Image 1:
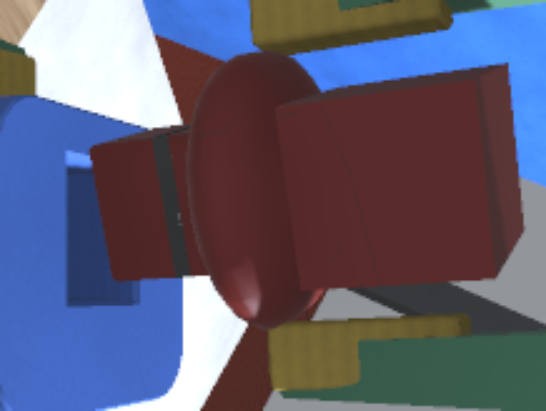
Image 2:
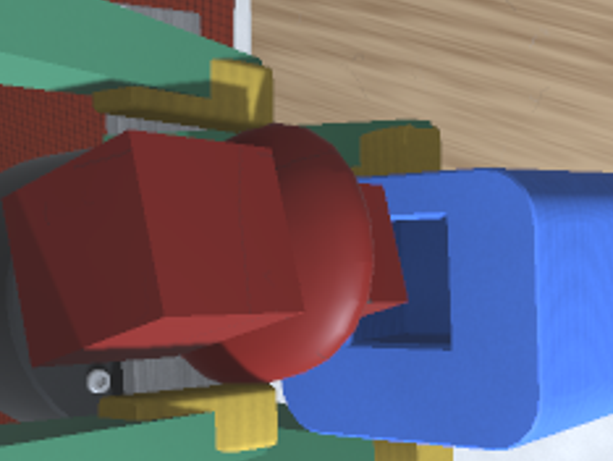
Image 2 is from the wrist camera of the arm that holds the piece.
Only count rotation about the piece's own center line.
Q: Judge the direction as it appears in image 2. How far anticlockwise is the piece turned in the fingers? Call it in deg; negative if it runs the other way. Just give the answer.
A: 14.9
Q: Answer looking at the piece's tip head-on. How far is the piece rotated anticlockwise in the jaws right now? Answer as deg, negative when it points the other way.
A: -14.9
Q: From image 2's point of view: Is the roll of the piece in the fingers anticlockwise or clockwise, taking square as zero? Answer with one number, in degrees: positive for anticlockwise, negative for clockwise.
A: 14.9
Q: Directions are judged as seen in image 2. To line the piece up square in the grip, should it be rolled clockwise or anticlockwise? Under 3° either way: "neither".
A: clockwise
